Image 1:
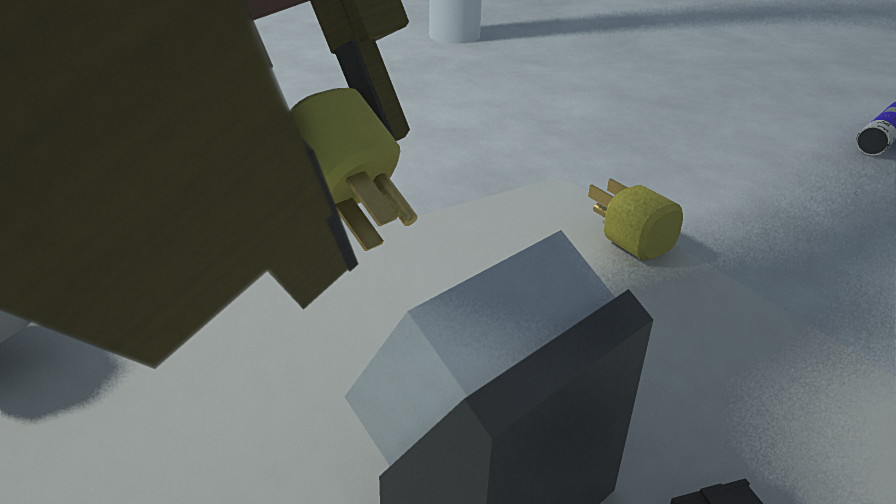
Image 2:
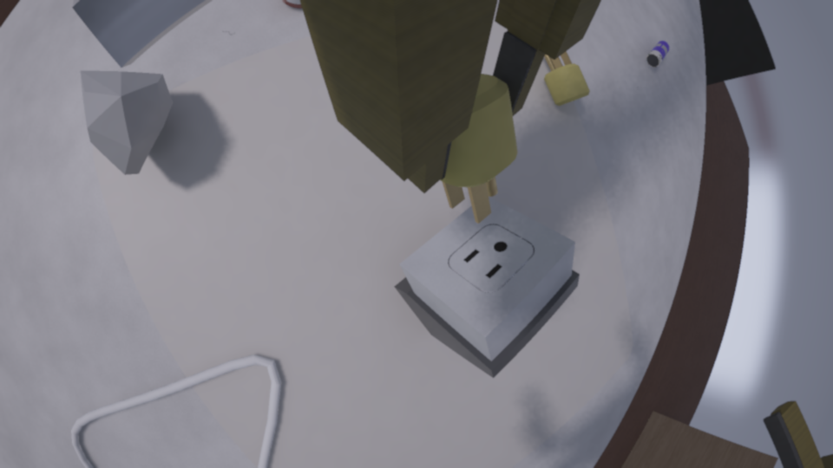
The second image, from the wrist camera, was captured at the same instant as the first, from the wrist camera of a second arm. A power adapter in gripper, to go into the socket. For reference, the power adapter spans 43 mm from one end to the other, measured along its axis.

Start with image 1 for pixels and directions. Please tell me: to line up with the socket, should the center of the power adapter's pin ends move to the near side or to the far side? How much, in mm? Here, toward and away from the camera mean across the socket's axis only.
0 mm

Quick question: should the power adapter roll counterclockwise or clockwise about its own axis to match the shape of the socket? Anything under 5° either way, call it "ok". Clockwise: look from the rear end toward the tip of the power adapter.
ok

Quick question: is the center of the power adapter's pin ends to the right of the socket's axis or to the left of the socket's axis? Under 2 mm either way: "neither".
neither

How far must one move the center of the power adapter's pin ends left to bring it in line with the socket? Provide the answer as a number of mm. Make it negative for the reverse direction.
0
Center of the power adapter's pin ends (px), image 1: (396, 228)
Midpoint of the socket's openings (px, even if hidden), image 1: (455, 310)
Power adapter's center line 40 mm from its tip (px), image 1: (319, 124)
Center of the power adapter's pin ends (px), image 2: (480, 202)
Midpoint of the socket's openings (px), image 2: (491, 255)
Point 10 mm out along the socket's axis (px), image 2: (488, 239)
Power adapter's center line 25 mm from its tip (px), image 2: (466, 141)
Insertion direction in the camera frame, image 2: [0.28, 0.68, 0.68]
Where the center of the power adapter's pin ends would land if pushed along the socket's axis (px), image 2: (490, 254)
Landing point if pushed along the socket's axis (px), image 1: (455, 310)

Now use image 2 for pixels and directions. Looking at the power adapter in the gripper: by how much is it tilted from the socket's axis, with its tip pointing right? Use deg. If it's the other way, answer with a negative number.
0.2
